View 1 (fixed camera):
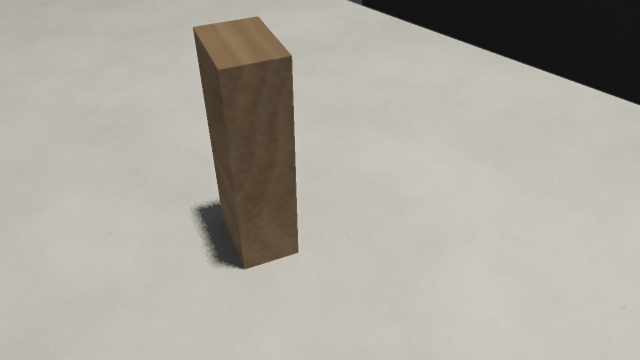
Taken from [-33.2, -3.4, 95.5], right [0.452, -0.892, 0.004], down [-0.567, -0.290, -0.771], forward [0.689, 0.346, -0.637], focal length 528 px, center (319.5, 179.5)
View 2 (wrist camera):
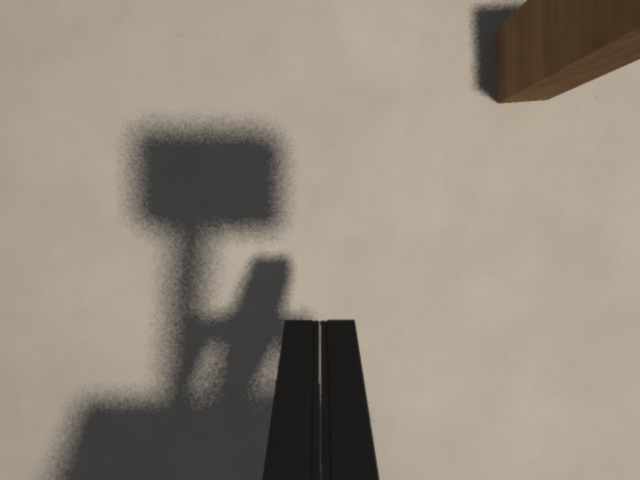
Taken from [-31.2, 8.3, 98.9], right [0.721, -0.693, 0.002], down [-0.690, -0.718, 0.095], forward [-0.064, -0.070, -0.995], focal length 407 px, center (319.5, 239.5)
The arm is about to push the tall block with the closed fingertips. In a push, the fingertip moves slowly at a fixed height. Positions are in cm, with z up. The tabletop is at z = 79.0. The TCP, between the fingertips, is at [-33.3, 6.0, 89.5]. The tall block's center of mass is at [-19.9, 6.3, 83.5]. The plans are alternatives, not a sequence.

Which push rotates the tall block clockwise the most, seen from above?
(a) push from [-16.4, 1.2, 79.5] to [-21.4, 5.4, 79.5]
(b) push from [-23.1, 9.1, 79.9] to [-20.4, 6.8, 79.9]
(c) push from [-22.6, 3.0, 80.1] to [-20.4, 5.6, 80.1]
(a)
